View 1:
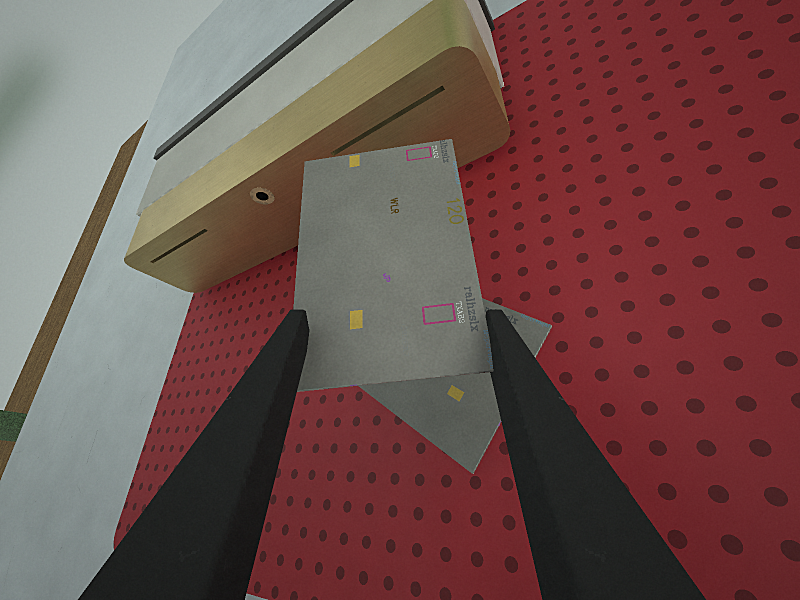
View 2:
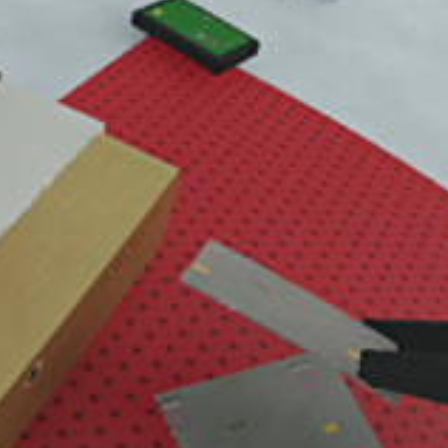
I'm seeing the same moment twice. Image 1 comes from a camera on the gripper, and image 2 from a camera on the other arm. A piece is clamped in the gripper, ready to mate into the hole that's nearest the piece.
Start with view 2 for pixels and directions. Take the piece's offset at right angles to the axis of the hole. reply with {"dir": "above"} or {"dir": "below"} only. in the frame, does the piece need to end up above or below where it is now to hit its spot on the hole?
{"dir": "below"}
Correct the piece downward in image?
Yes
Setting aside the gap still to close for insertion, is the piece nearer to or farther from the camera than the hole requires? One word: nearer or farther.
nearer
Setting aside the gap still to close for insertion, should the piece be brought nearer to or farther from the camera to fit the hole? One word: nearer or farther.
farther
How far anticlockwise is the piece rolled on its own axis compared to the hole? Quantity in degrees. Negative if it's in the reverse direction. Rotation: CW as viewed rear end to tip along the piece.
-25.4
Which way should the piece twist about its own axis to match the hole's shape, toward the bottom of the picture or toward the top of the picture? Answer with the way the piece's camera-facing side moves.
Down
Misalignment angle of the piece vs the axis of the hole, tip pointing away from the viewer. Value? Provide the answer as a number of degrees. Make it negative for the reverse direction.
-2.4
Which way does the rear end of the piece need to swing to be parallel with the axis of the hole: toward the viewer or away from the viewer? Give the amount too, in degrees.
Toward, 2.4°
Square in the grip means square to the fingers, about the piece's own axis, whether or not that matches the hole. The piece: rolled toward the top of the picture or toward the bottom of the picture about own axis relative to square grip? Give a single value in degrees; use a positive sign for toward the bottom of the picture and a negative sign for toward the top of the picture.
7.6
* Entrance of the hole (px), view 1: (383, 123)
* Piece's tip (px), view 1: (377, 150)
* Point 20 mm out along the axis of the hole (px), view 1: (383, 158)
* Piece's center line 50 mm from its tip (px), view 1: (383, 265)
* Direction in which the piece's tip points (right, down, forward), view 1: [-0.06, -0.87, 0.48]
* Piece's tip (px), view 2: (196, 257)
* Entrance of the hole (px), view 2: (134, 243)
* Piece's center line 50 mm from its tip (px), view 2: (315, 323)
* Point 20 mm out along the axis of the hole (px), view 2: (180, 267)
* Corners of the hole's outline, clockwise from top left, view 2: (164, 202), (163, 205), (100, 289), (101, 285)
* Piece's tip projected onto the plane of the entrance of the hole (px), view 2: (139, 228)
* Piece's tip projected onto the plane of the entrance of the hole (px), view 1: (377, 109)
